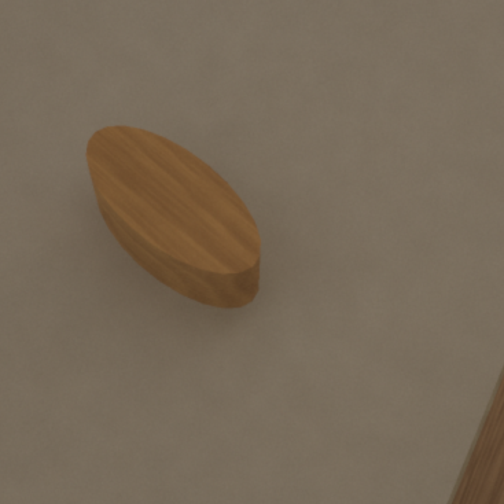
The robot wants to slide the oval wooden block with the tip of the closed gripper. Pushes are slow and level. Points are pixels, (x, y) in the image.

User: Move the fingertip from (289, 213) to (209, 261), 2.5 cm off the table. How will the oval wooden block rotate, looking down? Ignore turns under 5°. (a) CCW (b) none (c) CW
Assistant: c
